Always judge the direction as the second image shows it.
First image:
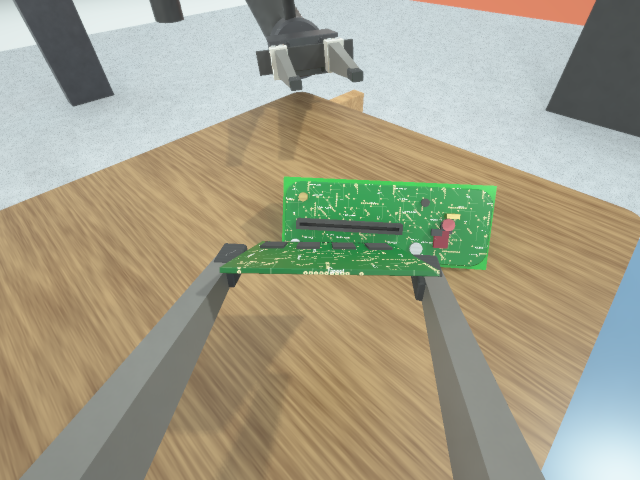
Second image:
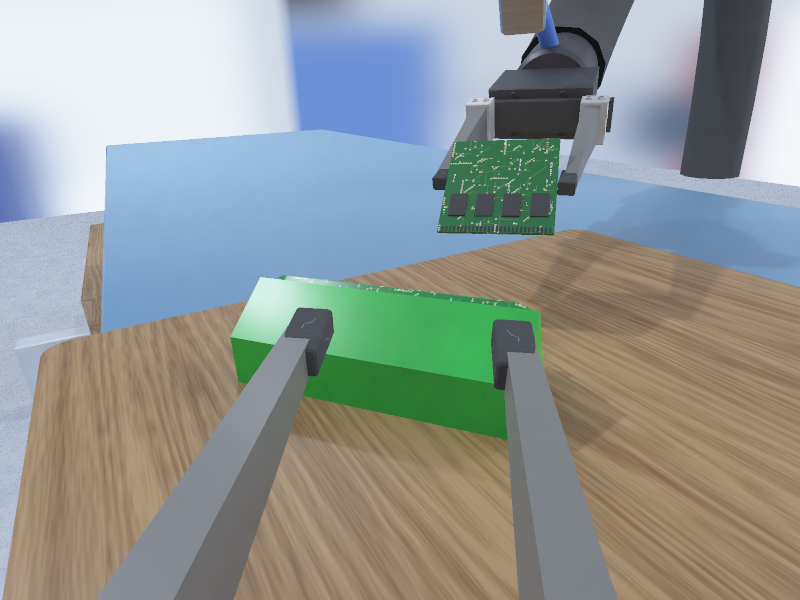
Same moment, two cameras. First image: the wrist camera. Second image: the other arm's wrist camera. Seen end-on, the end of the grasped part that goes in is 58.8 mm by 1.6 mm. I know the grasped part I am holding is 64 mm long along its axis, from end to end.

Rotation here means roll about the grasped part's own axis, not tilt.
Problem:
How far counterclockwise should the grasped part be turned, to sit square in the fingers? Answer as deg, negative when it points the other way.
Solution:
2

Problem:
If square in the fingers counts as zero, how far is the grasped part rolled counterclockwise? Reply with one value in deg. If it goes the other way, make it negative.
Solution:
-2
